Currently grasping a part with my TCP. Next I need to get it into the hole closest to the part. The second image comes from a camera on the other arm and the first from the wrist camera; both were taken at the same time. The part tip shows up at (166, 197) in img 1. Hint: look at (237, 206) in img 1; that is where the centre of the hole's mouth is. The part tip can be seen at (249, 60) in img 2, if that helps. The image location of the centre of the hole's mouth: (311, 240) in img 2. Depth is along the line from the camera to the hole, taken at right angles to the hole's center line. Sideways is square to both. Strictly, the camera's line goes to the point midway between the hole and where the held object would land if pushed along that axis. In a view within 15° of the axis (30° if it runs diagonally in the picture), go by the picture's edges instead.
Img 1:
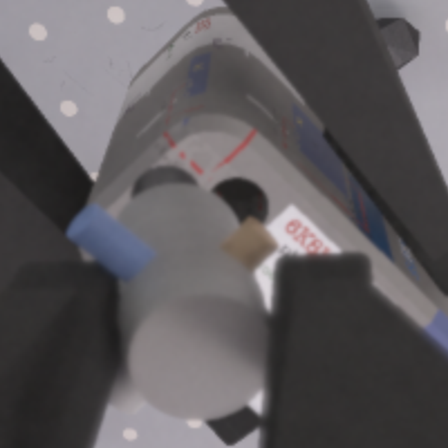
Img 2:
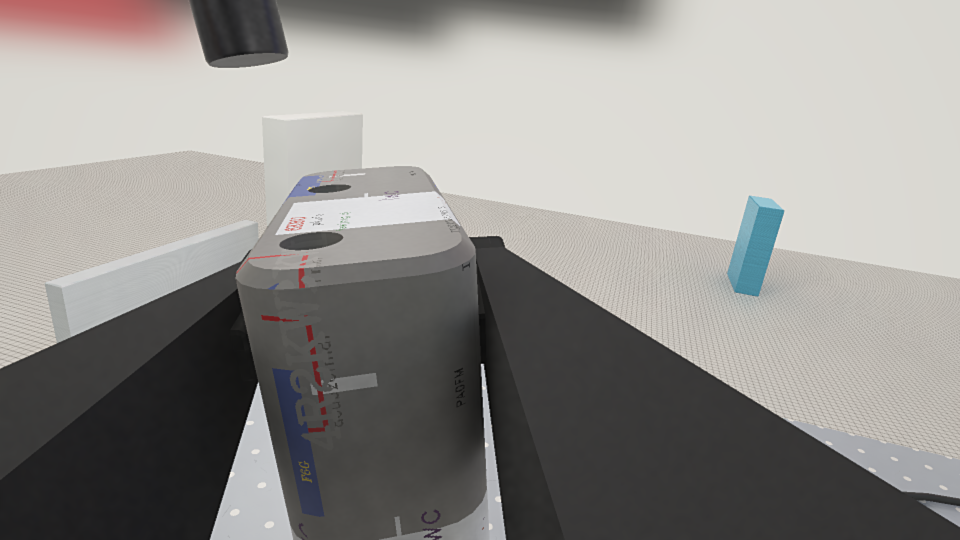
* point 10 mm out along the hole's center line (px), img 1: (236, 239)
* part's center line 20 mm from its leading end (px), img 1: (185, 280)
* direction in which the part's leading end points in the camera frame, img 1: [-0.29, -0.46, 0.84]
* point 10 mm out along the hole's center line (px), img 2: (298, 156)
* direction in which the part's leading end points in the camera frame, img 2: [0.16, 0.95, 0.27]
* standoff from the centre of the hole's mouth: 20 mm
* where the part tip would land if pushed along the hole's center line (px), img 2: (287, 271)
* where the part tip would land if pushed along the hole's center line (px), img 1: (178, 136)
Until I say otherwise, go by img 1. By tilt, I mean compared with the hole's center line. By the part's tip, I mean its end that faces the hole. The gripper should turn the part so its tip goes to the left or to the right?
So the tip goes to the right.
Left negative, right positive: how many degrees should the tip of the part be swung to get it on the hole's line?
8°
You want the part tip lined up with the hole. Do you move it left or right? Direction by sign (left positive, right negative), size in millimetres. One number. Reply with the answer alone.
-8
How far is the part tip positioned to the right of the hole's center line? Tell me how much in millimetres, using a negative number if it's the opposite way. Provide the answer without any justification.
-8
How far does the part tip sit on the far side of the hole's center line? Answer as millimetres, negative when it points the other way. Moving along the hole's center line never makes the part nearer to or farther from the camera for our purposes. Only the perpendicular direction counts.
-8
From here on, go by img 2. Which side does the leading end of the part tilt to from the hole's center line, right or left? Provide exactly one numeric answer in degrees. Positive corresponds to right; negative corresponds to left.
5
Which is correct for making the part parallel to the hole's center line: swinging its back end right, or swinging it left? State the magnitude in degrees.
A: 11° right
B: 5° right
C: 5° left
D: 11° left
B
